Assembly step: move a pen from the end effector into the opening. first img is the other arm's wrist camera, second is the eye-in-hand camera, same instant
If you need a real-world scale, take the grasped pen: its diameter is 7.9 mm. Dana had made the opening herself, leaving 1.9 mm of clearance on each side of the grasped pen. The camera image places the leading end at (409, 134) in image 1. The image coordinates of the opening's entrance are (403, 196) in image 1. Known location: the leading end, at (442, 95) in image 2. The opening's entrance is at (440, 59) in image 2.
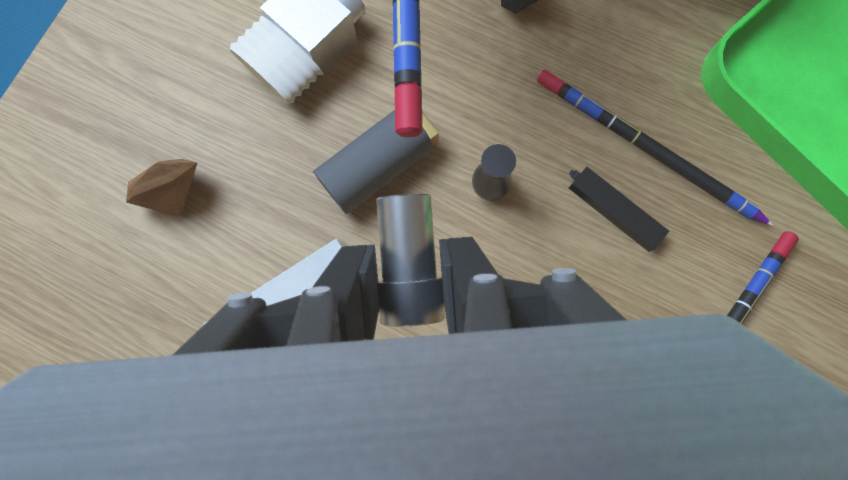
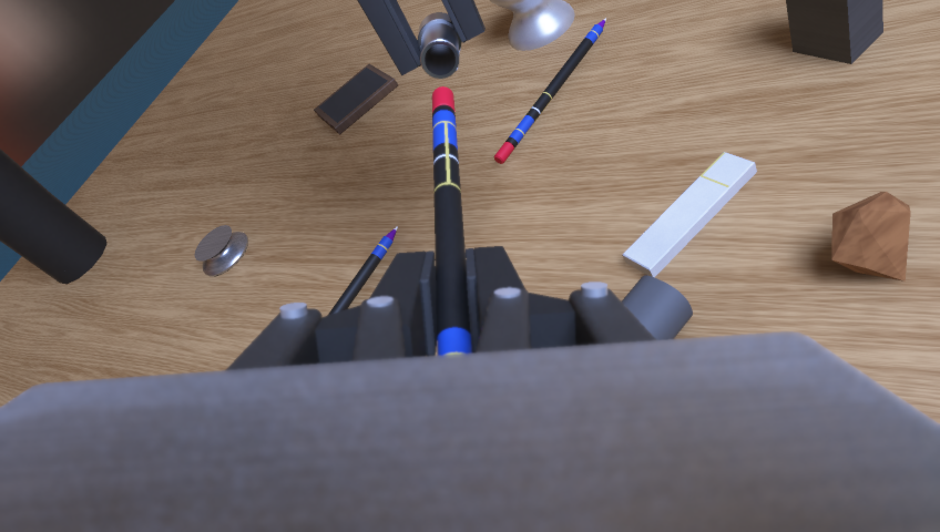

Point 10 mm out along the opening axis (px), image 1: (400, 160)
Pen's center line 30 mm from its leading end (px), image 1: (406, 34)
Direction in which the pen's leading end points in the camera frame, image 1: [0.02, 0.99, -0.11]
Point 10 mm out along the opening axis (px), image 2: (440, 68)
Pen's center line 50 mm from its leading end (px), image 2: (446, 173)
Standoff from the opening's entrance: 18.0 mm
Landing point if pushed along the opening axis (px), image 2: (442, 78)
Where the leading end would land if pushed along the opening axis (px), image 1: (413, 197)
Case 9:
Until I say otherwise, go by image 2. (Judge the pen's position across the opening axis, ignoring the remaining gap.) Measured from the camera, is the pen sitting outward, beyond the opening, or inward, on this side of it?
Outward
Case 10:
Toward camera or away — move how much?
7.2 mm toward the camera.
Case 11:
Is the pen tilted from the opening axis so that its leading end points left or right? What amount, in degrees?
Left, 1 degree
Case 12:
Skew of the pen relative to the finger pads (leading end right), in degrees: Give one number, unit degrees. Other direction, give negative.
0
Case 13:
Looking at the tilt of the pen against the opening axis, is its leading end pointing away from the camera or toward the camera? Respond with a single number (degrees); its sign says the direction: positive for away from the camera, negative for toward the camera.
-7
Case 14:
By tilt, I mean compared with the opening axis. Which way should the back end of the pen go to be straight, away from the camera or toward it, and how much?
Toward the camera, 7 degrees.
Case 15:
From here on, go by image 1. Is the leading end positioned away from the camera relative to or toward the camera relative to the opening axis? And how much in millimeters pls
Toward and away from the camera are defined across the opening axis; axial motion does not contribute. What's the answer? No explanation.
Away, 6.7 mm
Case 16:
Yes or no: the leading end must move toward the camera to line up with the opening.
Yes
